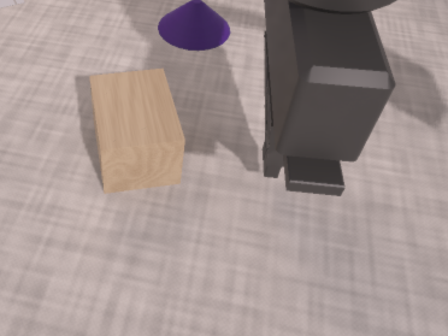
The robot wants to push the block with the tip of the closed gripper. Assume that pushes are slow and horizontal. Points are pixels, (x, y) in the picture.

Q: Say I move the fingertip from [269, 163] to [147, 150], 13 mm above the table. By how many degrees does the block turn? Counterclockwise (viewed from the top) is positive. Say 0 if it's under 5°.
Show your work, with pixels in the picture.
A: In the picture, it goes mostly left.
The center of mass is at [134, 129]. Projected to the push's height, it's at [134, 134].
The push's line passes below the center of mass.
Pushing left, below the center of mass, turns it clockwise.
Answer: -17
